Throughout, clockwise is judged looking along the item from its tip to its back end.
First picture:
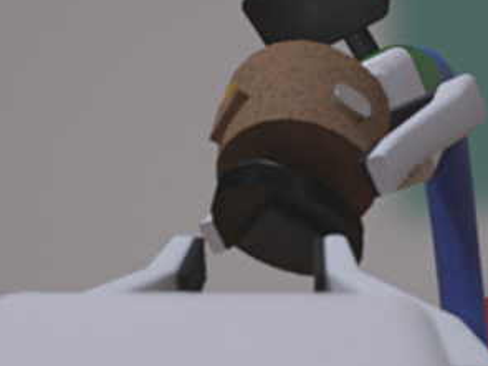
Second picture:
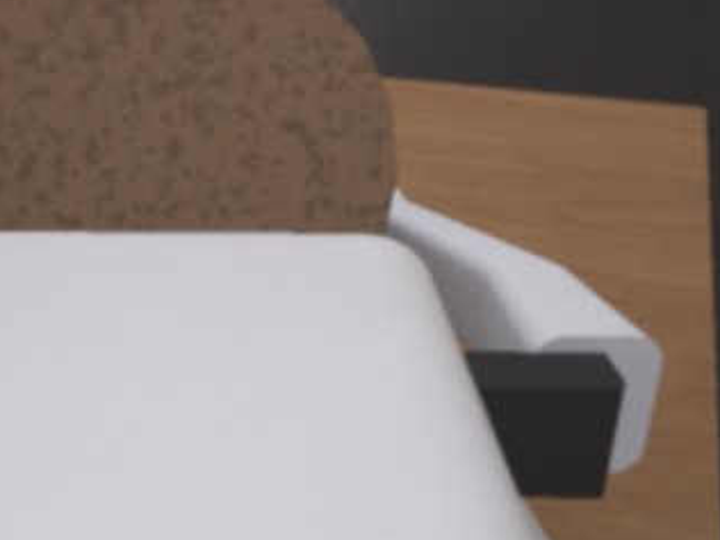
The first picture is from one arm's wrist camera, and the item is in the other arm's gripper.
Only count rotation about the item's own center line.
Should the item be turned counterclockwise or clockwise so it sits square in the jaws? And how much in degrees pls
23 degrees clockwise
